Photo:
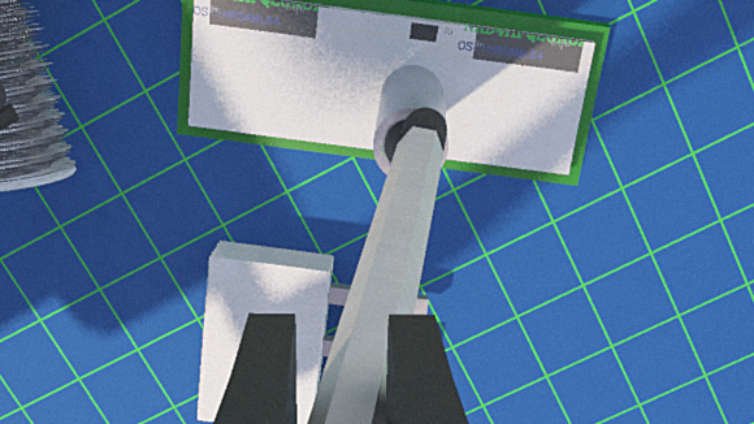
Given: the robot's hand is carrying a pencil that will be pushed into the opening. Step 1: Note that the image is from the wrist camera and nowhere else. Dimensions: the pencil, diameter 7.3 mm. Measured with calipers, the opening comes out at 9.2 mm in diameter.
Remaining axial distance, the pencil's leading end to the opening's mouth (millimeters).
Unclear from nearly end-on: probably 0 to 16 mm. A look from the side would settle it.
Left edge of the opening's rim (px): [383, 145]
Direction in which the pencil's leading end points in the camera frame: [0.11, -0.46, 0.88]
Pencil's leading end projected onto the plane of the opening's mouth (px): [425, 125]
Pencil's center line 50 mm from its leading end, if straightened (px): [427, 220]
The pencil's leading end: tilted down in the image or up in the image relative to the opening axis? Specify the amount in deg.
Up, 2 degrees
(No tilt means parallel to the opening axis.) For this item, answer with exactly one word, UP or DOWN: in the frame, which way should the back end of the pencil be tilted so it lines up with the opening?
UP
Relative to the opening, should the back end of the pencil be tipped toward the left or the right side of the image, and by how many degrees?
Toward the right side, 4 degrees
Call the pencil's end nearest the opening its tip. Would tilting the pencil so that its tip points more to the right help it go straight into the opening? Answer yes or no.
no
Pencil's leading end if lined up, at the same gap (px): [410, 148]
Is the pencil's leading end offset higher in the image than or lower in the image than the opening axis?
Higher
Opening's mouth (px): [410, 146]
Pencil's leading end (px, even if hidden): [425, 127]
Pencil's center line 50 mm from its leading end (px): [399, 231]
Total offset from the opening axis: 4.3 mm
